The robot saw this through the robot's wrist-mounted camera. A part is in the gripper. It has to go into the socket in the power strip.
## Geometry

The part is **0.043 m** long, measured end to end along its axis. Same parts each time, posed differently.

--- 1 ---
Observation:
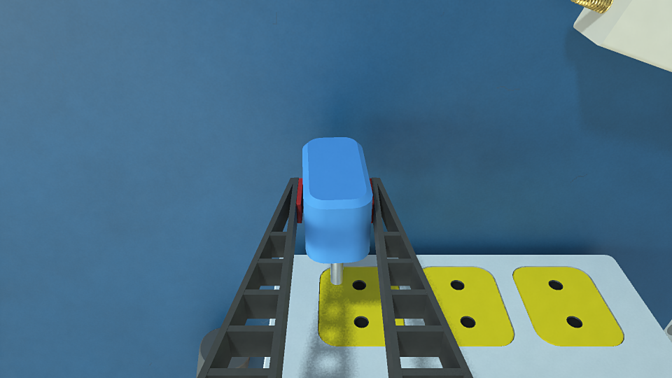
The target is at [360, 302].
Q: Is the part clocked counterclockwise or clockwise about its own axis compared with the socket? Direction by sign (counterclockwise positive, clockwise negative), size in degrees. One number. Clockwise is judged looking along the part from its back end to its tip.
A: 4
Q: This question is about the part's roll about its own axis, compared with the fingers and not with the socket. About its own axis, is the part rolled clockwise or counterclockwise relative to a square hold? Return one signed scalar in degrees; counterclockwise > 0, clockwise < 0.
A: 4
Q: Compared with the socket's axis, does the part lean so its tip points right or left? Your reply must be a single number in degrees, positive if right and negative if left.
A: 0
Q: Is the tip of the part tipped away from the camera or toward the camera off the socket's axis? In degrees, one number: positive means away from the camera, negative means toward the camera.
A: 0
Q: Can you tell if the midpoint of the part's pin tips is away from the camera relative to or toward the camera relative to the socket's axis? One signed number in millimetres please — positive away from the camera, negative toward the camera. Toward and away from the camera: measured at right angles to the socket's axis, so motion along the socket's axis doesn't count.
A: -0.5
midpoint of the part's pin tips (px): [335, 262]
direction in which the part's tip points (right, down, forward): [0.00, 0.81, 0.58]

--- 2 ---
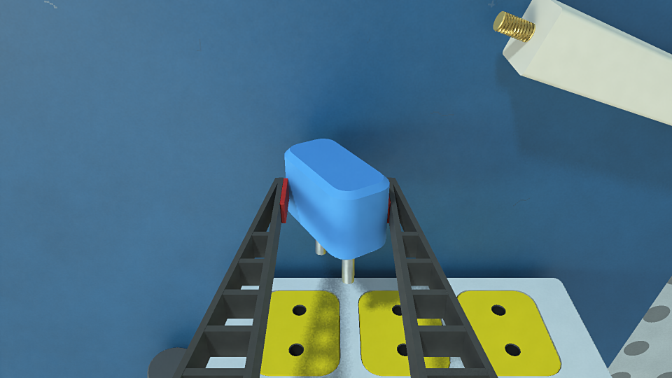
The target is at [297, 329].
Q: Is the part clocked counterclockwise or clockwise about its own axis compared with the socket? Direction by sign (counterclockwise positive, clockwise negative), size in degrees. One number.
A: 31
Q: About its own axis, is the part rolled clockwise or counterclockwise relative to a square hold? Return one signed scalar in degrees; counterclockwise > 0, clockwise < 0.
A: 31
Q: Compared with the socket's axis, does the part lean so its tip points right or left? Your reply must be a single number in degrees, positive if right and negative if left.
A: 0
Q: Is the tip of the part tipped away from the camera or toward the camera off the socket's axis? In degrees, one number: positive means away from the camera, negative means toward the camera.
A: -5
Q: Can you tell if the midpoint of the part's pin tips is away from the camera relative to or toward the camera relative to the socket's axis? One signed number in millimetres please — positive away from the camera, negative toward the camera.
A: 4.3
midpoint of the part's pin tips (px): [334, 266]
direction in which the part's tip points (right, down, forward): [0.00, 0.86, 0.51]

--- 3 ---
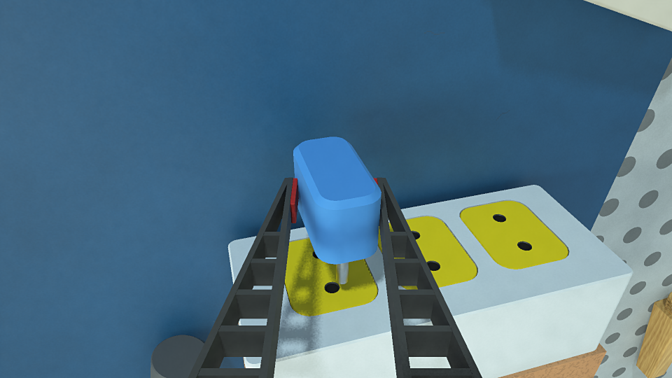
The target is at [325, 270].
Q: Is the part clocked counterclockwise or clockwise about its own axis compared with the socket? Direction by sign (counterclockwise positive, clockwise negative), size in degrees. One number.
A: 1
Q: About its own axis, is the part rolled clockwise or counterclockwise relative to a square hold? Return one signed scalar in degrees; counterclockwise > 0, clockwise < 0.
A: 17
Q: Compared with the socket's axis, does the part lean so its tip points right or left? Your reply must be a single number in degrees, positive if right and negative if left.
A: -1
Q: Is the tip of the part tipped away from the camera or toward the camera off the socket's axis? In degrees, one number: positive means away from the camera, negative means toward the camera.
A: 0
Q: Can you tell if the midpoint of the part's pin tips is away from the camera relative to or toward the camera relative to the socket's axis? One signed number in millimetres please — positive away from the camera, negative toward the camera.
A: -3.9
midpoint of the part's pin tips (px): [334, 262]
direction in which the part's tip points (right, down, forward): [0.00, 0.81, 0.58]

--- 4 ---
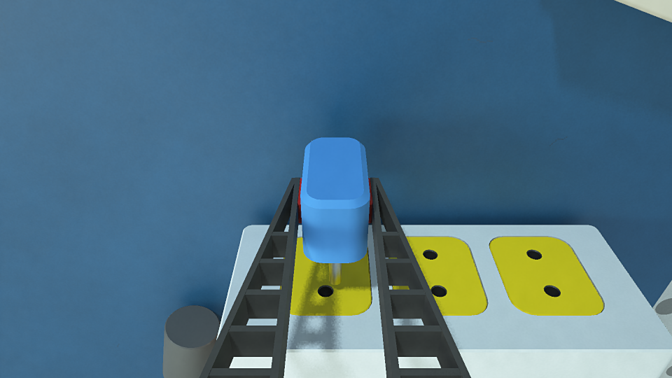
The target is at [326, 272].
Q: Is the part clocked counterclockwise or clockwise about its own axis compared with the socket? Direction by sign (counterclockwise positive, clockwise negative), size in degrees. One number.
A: 0
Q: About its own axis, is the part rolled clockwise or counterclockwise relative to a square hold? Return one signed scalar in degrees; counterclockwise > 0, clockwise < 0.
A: 0
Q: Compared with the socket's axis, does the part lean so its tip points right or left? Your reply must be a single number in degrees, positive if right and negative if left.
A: 0
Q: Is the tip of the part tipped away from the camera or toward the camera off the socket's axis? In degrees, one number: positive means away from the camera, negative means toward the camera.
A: 0
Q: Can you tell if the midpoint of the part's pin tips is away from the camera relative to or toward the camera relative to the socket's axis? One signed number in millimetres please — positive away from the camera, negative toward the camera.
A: 0.4
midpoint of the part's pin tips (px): [335, 262]
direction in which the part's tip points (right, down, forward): [0.00, 0.81, 0.58]

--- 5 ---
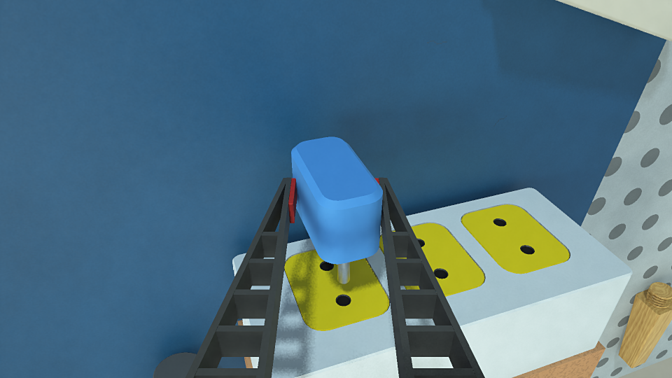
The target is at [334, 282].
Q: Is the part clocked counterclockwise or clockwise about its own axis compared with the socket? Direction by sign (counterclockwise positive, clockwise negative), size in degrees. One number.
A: 0
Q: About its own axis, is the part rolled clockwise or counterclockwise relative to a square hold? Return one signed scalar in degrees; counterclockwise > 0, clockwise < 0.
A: 20
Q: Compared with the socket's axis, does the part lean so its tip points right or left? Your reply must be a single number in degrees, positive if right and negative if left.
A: 0
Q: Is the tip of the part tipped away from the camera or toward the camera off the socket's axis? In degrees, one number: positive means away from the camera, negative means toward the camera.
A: 0
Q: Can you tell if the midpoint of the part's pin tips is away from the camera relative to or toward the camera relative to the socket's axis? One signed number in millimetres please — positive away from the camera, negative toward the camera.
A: 0.0
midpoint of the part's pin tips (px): [334, 262]
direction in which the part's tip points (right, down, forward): [0.00, 0.81, 0.58]

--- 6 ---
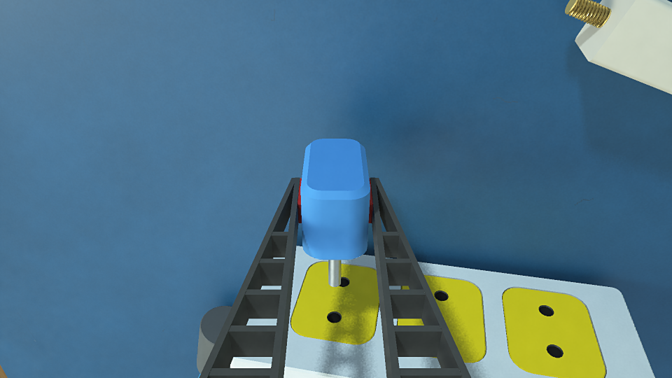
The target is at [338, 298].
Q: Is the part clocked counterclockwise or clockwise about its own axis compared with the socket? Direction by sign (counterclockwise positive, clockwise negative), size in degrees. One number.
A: 11
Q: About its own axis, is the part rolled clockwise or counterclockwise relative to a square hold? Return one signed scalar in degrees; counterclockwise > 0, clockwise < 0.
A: 0
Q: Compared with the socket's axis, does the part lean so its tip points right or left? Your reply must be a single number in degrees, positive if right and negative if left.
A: 0
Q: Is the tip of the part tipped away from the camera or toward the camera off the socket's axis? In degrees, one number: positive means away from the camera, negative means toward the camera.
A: -5
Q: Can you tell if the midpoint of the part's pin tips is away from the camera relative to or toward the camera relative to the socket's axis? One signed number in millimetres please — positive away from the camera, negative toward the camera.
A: -5.8
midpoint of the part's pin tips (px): [334, 266]
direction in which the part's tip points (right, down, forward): [-0.01, 0.86, 0.50]

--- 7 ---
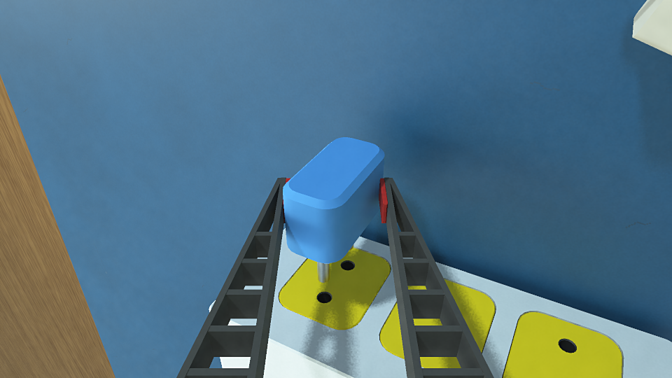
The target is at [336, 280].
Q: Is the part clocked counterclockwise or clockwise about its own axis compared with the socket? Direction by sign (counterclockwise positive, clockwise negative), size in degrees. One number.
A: 0
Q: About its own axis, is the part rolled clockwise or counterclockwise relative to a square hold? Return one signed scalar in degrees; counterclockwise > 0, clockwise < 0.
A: -28
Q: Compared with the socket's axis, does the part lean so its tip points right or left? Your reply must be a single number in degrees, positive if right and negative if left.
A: 0
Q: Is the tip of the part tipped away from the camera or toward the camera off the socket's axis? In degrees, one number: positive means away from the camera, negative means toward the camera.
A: 1
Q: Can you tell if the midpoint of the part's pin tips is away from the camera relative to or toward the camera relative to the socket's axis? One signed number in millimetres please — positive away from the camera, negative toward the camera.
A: -0.1
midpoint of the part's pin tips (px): [336, 262]
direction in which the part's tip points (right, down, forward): [0.00, 0.81, 0.58]
